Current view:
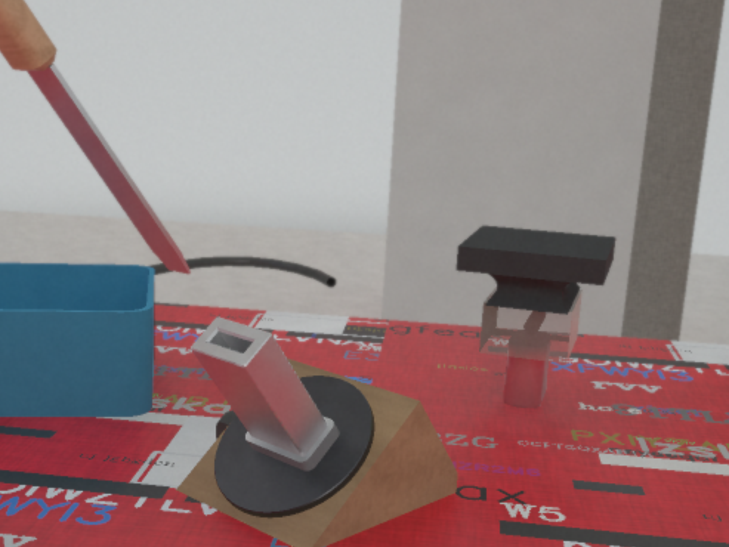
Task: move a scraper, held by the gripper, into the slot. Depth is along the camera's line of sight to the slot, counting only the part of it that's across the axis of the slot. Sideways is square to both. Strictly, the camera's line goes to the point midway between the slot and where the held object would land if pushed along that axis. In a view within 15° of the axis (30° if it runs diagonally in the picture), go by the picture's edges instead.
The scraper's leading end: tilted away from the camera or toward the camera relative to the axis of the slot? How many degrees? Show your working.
Leading end at (180, 271)
50 mm back along its center line: (85, 133)
If it were straight, that would be at (90, 135)
The difference has a component of 4.8 px away from the camera
At about 1.67 px/mm, that's 4.8 / 1.67 = 2.9 mm
Its tail end leans asin(2.9 / 50) = 3° that way, so its leading end points toward the camera
So: 3° toward
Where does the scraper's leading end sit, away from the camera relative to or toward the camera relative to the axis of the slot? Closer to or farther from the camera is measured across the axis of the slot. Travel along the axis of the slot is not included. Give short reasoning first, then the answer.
Leading end at (180, 271), slot at (229, 340)
Gap along the axis ≈ 29.5 mm
Pushed straight in, it lands at (225, 340)
Its miss has a component of 2.7 px away from the camera
Scale that way ≈ 2.02 px/mm
Offset = 2.7 / 2.02 = 1.3 mm
So: away
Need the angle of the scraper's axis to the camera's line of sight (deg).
60
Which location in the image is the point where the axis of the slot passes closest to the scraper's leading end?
(184, 271)
